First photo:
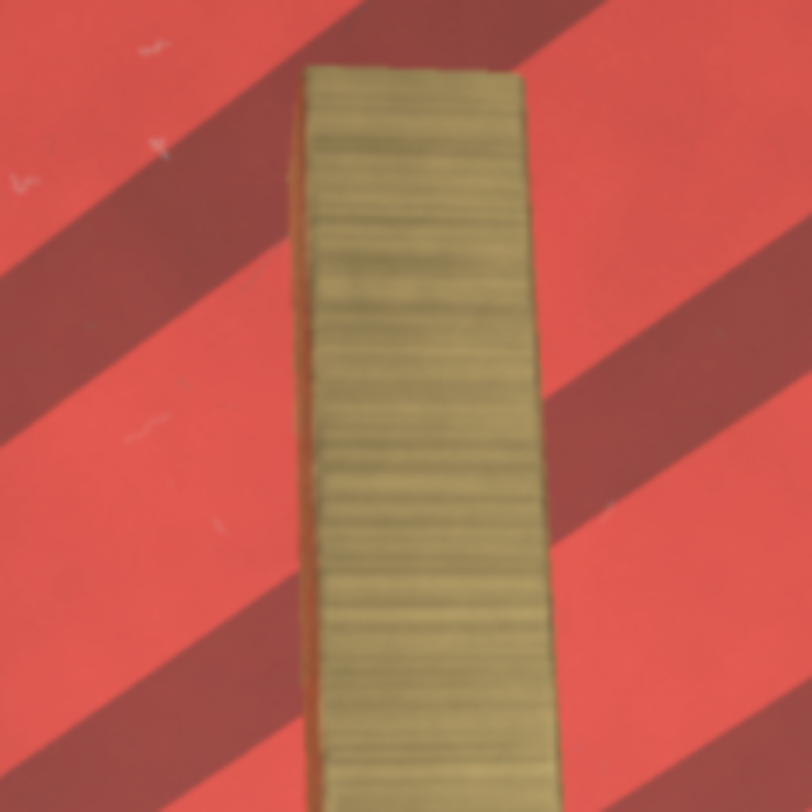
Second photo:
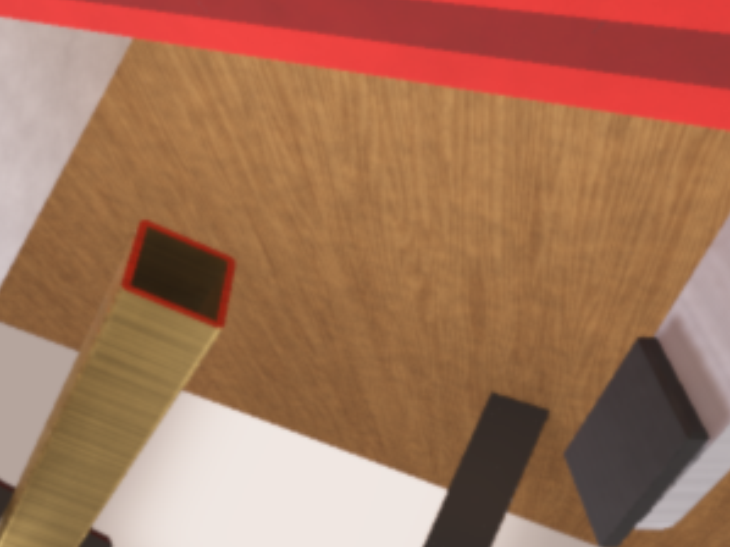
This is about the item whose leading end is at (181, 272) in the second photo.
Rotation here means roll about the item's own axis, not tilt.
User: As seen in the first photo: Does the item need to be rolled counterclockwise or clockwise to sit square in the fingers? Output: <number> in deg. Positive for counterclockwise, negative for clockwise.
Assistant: 8
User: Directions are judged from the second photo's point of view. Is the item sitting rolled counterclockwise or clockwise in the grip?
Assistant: counterclockwise
